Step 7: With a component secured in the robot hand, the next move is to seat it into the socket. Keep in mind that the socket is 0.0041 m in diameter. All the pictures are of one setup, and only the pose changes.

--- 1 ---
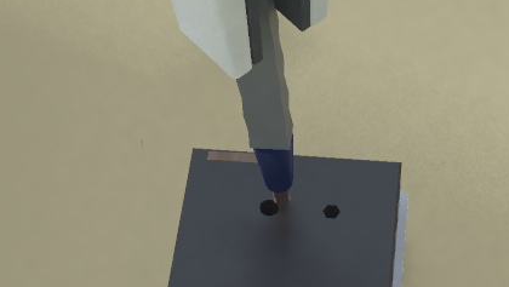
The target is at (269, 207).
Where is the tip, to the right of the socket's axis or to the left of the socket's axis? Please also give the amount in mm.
2.8 mm right
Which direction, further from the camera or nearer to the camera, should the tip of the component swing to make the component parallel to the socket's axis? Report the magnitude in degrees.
1° further
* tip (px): (282, 199)
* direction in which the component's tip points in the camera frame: [0.05, 0.46, 0.88]
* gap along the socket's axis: 1.4 mm

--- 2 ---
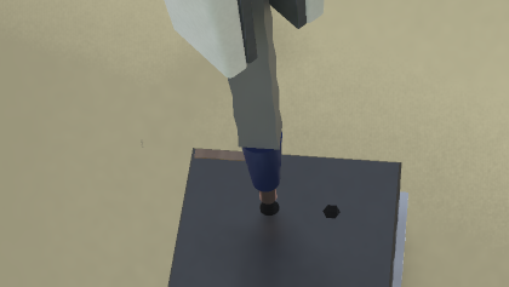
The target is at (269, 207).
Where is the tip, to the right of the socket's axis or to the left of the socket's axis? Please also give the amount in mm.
0.0 mm
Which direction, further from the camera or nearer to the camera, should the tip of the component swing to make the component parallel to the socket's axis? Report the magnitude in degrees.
0°
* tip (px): (268, 197)
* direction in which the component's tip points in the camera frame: [0.01, 0.46, 0.89]
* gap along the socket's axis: 3.6 mm

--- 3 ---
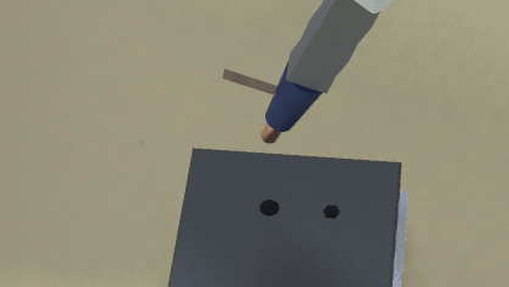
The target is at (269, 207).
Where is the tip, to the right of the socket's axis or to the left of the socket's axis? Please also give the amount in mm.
1.5 mm right
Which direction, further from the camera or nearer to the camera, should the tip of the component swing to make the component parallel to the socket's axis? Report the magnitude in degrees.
6° nearer
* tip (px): (268, 136)
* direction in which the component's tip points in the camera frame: [-0.38, 0.38, 0.84]
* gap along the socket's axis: 22.7 mm

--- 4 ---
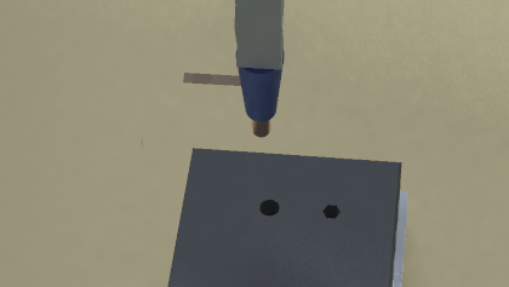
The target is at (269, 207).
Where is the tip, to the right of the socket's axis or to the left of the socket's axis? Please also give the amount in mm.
0.2 mm right
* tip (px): (261, 130)
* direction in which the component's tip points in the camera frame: [-0.05, 0.46, 0.89]
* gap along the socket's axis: 28.7 mm

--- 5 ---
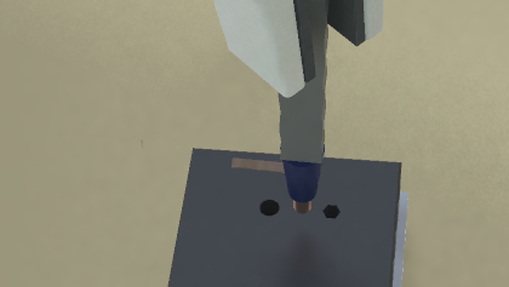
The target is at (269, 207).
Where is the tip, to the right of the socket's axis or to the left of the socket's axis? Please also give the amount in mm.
6.8 mm right
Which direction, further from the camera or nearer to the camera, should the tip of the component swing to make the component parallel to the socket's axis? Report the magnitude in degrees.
3° nearer
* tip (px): (302, 206)
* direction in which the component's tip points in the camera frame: [-0.03, 0.42, 0.91]
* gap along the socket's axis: 7.2 mm

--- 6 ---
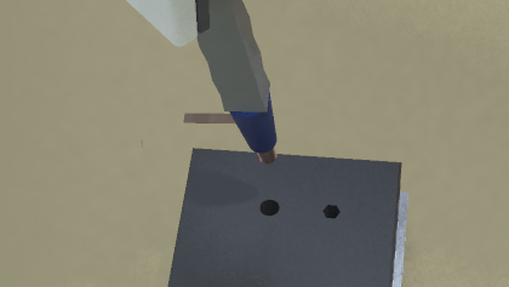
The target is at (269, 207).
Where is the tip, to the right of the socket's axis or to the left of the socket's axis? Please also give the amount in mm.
1.0 mm right
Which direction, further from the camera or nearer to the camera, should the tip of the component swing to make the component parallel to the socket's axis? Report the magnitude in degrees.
5° nearer
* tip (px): (268, 156)
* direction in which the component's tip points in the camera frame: [0.12, 0.37, 0.92]
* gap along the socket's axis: 16.8 mm

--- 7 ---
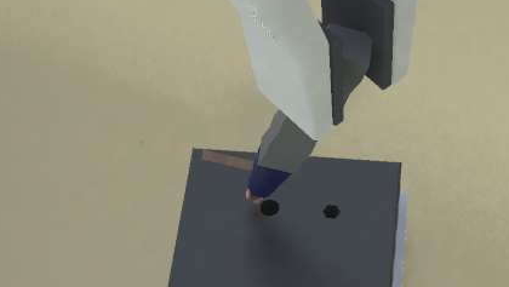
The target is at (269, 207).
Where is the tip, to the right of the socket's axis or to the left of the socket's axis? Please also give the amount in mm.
3.0 mm left
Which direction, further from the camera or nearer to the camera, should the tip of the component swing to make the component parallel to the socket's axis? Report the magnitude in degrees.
14° nearer
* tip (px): (253, 196)
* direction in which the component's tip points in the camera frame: [-0.29, 0.26, 0.92]
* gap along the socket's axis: 3.0 mm

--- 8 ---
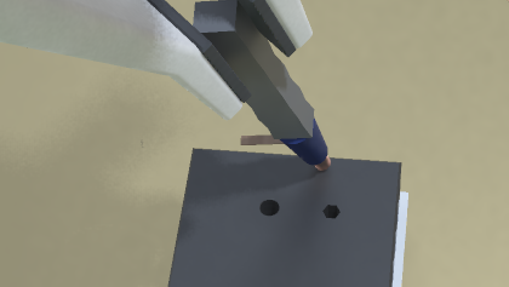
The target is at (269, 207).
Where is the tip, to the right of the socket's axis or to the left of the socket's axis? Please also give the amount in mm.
12.1 mm right
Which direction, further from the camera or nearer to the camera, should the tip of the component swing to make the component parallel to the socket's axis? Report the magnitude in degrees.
12° nearer
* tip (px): (322, 163)
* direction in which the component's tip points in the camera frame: [0.24, 0.23, 0.94]
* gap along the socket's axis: 1.1 mm
